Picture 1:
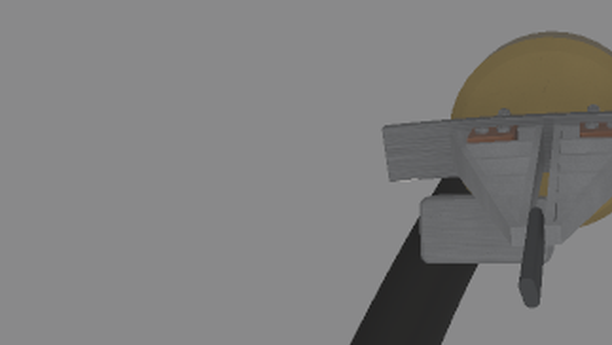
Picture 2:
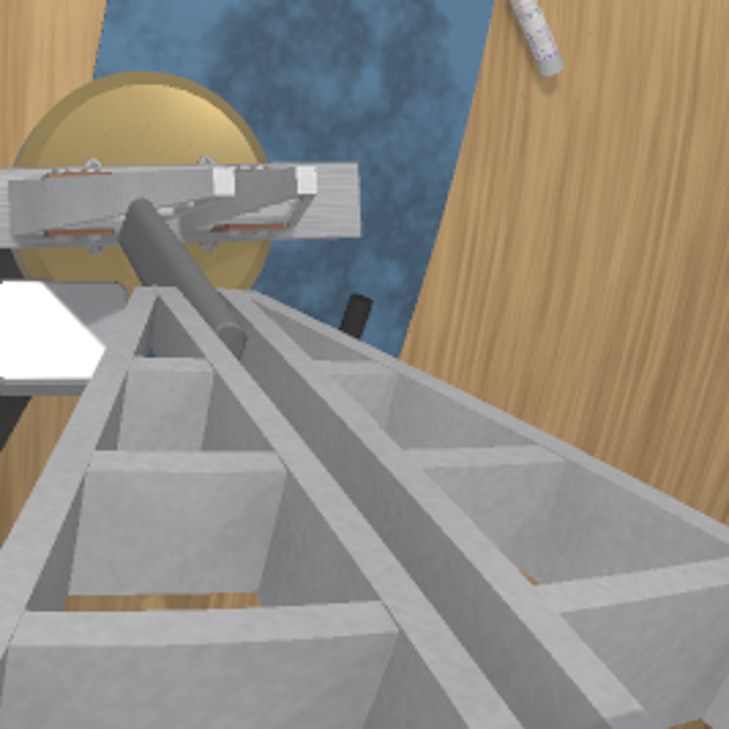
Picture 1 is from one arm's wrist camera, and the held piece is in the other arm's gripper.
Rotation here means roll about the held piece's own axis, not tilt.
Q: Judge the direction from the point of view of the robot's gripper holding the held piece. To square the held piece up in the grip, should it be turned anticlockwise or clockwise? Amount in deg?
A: 12.7 deg anticlockwise
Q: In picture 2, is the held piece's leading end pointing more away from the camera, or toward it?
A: away
